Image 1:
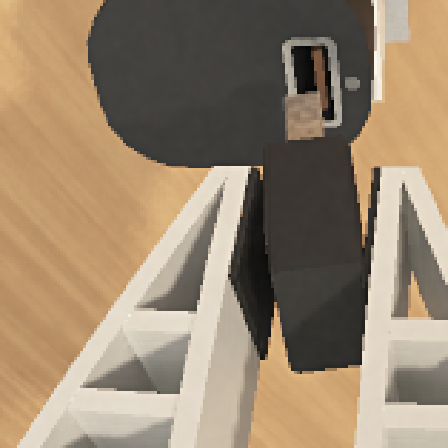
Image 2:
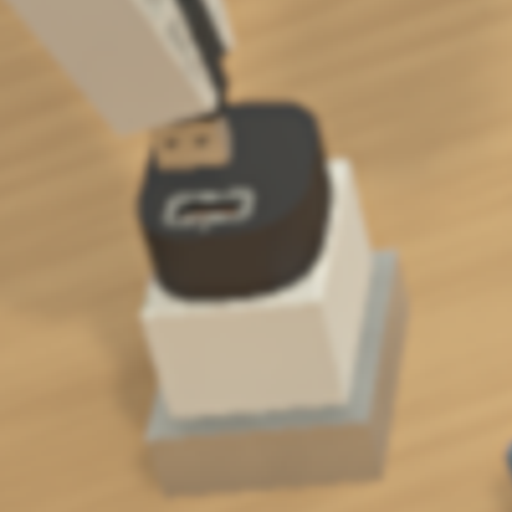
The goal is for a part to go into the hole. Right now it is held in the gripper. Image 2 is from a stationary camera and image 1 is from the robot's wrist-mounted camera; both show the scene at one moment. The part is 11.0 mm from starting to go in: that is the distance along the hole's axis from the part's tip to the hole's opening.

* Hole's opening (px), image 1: (313, 84)
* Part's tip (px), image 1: (306, 132)
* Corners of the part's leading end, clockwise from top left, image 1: (283, 95), (319, 90), (328, 167), (294, 171)
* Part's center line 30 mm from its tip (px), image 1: (323, 304)
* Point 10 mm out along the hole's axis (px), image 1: (307, 128)
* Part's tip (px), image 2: (196, 156)
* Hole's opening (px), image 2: (209, 207)
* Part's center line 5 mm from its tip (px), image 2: (189, 135)
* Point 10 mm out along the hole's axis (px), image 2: (196, 161)
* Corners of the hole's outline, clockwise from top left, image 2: (176, 202), (246, 195), (242, 213), (171, 219)
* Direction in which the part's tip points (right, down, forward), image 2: [0.16, 0.76, 0.63]
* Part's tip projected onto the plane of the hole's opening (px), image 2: (210, 207)
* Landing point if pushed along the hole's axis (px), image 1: (313, 83)
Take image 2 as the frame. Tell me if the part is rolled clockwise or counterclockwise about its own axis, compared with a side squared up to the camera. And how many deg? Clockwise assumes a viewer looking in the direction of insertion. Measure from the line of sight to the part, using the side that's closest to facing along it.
Hard to tell from this view: probably between 24° clockwise and 5° counterclockwise. A closer look or another angle would help.
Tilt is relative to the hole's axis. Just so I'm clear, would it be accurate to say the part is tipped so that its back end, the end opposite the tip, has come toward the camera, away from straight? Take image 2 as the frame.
Yes
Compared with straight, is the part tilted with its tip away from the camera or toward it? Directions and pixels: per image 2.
It's tilted with its tip away from the camera.
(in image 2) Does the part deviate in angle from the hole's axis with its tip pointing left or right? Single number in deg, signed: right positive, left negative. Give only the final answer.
2
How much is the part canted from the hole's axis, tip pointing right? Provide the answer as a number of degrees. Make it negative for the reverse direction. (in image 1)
-7
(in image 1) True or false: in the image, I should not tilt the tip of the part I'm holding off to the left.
True
